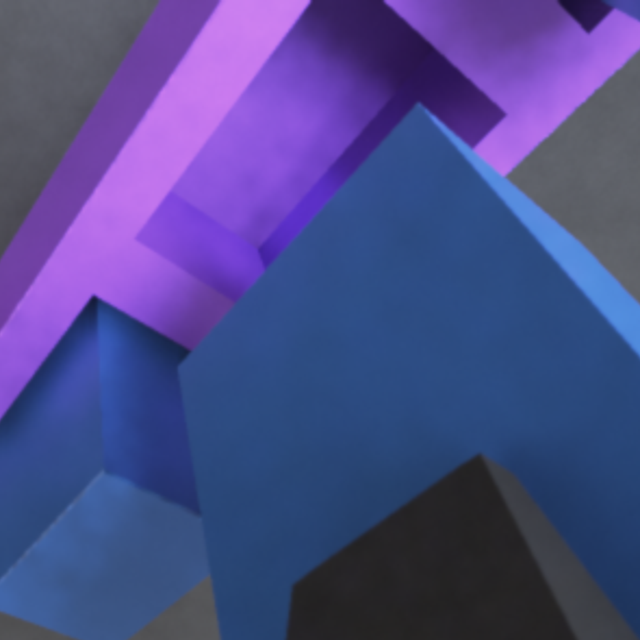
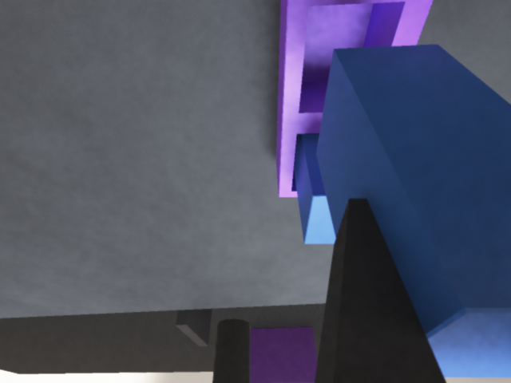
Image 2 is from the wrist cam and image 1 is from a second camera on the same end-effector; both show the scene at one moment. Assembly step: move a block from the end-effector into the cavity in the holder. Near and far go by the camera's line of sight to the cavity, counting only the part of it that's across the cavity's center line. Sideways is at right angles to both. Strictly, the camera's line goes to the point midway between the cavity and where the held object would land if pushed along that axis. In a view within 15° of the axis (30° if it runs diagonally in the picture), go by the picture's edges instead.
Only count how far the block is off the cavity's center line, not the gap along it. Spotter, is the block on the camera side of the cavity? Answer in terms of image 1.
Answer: No
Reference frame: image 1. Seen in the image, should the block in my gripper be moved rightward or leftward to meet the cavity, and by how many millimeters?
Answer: Rightward, 1 mm
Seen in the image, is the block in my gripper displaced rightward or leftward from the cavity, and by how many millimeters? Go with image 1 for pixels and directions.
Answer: Leftward, 1 mm
